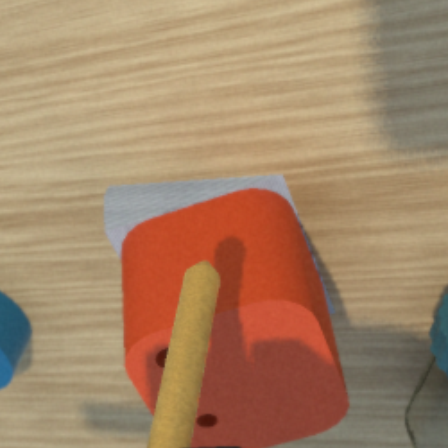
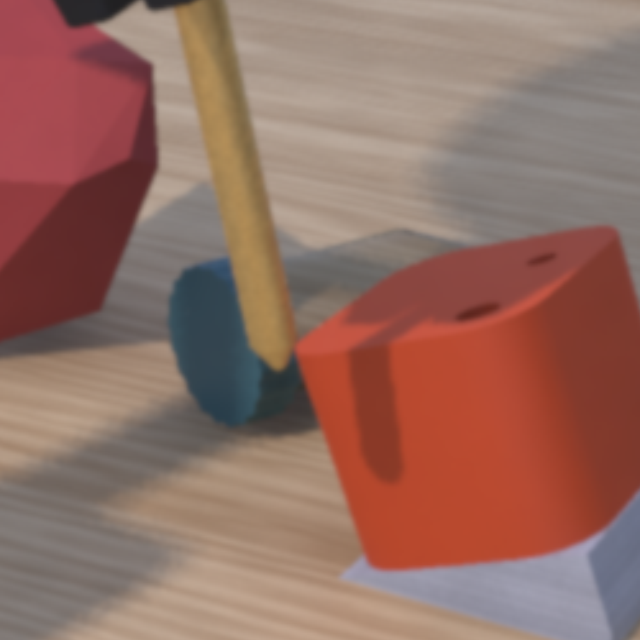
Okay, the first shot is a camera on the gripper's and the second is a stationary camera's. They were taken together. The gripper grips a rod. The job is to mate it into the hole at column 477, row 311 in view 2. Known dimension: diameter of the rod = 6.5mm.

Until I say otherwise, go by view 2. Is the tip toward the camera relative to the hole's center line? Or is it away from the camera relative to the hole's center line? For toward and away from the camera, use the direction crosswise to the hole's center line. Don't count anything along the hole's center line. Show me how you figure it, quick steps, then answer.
View 2: tip at [279, 367], hole at [477, 311]
View 1: tip at [205, 263], hole at [171, 358]
Let g be the gap along the axis, d the offset away from view 2's camera, and s the offset to the right in view 2
s ≈ -28.0 mm
In view 2 it looks 0.8 mm out along the axis: 0.97 g + 0.24 d + 0.01 s = 0.8
In view 1 it looks 7.3 mm across the axis (right is positive): 0.78 d - 0.63 s = 7.3
Solving: g = 4.4 mm, d = -13.3 mm
Answer: Toward
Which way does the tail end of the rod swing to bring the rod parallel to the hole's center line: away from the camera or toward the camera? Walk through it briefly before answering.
If it were straight, the rod would be seen about 76° from end-on
It's seen about 66° from end-on
Its tail end leans 76 - 66 = 10° toward the camera, so its tip points away from the camera
Answer: Away
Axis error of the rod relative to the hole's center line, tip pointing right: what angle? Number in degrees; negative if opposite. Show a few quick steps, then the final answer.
Tip at [279, 367]
30 mm back along its center line: [233, 156]
If it were straight, that would be at [206, 153]
The difference has a component of 26.2 px right
At about 7.83 px/mm, that's 26.2 / 7.83 = 3.3 mm
Its tail end leans asin(3.3 / 30) = 6° that way, so its tip points left
Answer: -6
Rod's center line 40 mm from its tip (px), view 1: [170, 436]
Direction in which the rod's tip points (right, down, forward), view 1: [0.16, -0.68, 0.72]
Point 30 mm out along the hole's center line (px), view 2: [413, 107]
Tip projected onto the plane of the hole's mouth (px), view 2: [290, 397]
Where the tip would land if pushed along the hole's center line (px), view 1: [203, 247]
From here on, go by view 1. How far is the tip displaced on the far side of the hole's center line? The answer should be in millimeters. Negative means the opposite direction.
-29.9
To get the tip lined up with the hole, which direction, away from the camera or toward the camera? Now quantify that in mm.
Away, 29.9 mm
